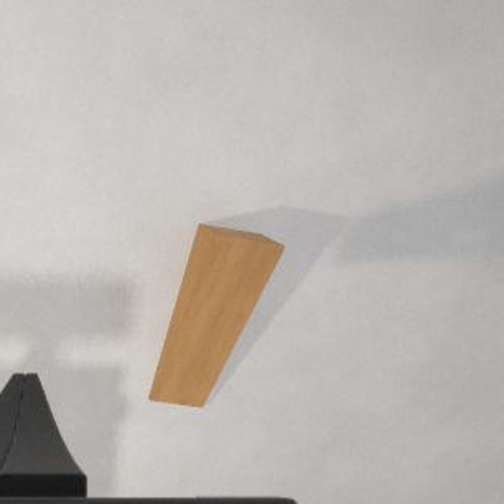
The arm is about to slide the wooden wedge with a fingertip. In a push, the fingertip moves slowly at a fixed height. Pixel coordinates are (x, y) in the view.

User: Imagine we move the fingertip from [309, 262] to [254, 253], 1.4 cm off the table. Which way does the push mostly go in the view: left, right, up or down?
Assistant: left

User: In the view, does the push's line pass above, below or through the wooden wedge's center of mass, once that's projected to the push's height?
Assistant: Above it

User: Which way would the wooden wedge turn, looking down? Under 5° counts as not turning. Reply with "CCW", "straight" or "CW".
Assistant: CCW
